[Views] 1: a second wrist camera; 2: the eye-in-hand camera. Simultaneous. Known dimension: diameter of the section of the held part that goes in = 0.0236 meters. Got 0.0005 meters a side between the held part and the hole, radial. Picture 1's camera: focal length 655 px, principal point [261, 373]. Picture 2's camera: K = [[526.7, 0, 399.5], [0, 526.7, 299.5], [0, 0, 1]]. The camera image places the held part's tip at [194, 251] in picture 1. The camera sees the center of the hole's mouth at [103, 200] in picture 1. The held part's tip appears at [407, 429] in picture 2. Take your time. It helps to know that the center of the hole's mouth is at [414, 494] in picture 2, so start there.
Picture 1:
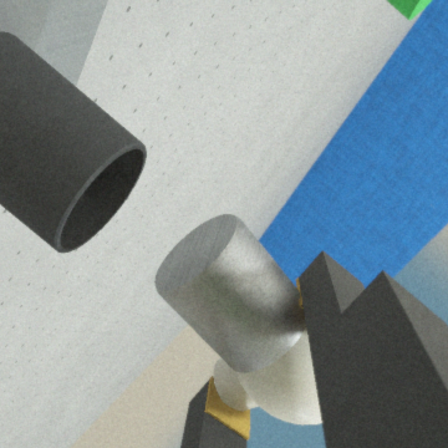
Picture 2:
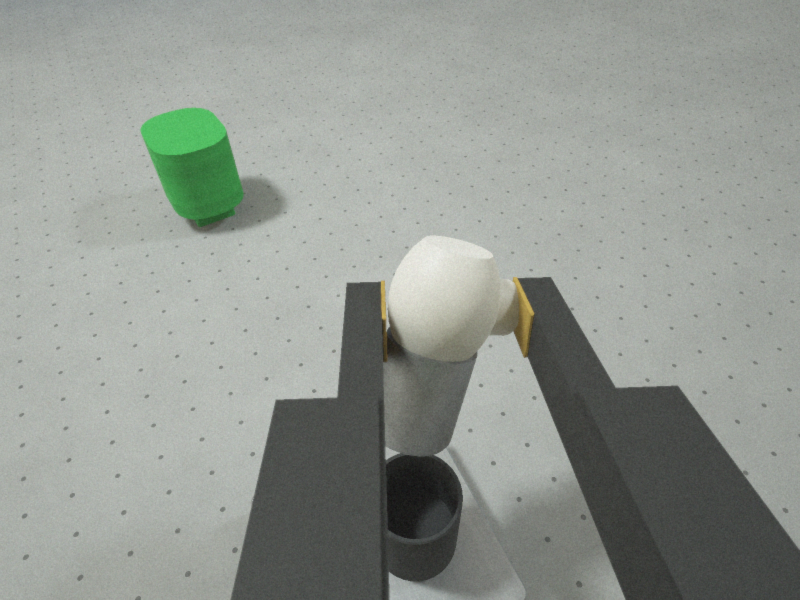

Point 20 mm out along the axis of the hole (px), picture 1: [182, 266]
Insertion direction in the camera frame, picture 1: [-0.77, -0.64, -0.06]
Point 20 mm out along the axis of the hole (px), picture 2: [414, 460]
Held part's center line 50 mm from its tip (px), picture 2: [456, 253]
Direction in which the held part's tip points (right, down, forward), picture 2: [-0.23, 0.92, 0.33]
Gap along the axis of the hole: 19 mm
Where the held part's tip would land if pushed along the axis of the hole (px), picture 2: [408, 463]
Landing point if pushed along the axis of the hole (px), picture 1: [125, 193]
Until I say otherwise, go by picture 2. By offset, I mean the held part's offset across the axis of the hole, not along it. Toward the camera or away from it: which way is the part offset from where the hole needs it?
Away
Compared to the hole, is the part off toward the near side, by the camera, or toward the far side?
Toward the far side, 9 mm.
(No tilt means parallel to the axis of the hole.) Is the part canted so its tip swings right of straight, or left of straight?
Left
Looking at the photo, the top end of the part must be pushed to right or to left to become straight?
left
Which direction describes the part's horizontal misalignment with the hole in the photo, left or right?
Left
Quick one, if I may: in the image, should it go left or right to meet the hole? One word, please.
right
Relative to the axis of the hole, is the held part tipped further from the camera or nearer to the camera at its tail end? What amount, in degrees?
Further, 26 deg
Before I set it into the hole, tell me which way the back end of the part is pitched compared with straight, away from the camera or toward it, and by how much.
Away from the camera by 26°
